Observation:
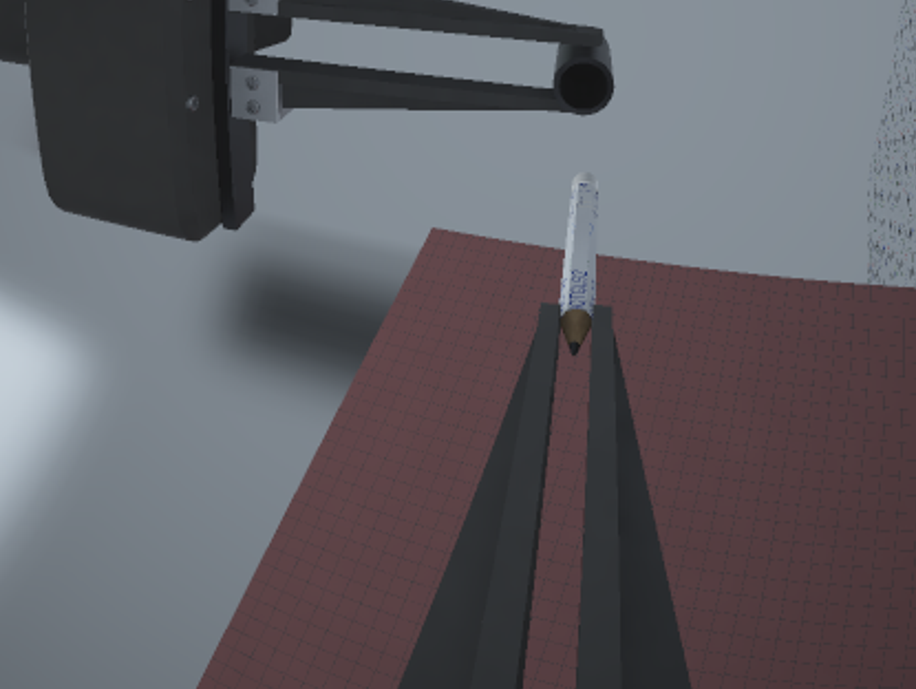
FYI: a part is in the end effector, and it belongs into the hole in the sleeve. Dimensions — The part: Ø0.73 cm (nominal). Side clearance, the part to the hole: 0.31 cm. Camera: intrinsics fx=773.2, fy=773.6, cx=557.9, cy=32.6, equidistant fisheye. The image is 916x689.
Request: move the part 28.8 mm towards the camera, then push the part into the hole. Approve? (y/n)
No. Swing the part's rear end 3° away from the camera, pivoting on its leading end. Then make that move, and slide it straight in.
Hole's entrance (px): (583, 86)
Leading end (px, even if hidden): (585, 182)
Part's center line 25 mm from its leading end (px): (583, 218)
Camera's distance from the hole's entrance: 21.2 cm
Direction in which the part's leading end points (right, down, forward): [0.06, -0.18, 0.98]
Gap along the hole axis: 0.3 mm
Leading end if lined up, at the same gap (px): (583, 86)
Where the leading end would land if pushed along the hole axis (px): (585, 182)
